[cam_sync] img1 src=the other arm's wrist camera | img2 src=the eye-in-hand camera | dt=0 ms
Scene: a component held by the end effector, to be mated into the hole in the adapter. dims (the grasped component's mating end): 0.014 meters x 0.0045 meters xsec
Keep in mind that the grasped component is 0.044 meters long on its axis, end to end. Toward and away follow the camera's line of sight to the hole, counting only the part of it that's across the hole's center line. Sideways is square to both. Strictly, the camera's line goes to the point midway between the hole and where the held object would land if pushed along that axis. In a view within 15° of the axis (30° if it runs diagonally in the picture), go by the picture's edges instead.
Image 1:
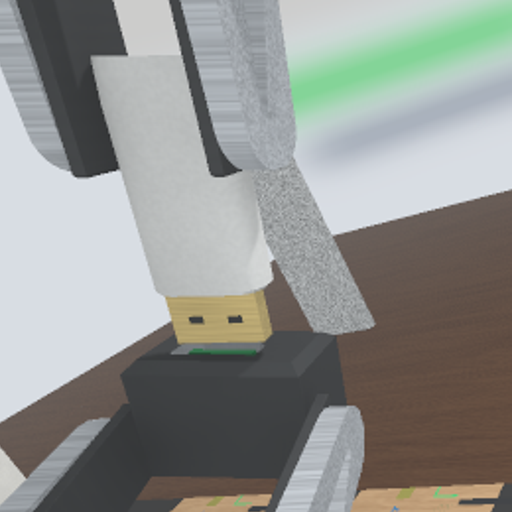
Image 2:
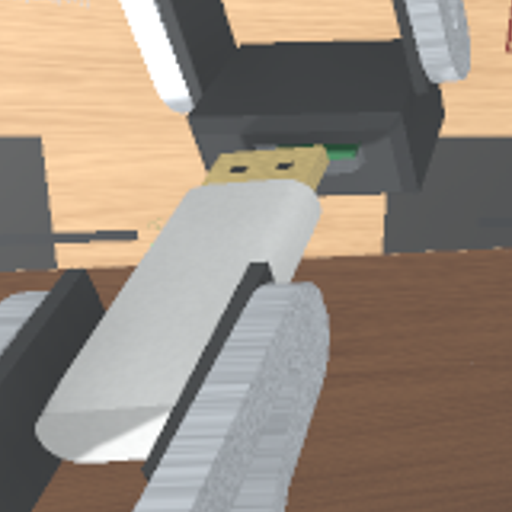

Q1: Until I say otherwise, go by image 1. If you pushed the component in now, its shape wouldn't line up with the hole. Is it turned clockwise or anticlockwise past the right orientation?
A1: It's turned anticlockwise past it.
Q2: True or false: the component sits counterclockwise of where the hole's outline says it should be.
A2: True.
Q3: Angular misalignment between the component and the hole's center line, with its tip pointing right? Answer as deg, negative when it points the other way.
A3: +1
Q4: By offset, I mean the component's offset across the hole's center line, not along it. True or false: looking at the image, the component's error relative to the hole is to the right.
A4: True
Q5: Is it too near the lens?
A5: Yes
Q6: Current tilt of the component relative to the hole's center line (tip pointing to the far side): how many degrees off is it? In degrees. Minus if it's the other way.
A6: +1
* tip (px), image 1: (229, 337)
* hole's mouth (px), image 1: (221, 347)
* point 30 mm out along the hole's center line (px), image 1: (179, 172)
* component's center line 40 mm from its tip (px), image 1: (166, 84)
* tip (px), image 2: (278, 161)
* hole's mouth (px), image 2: (312, 159)
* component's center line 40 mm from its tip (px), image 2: (142, 402)
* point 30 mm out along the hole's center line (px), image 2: (230, 321)
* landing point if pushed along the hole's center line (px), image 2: (285, 148)
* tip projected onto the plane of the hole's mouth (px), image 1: (232, 352)
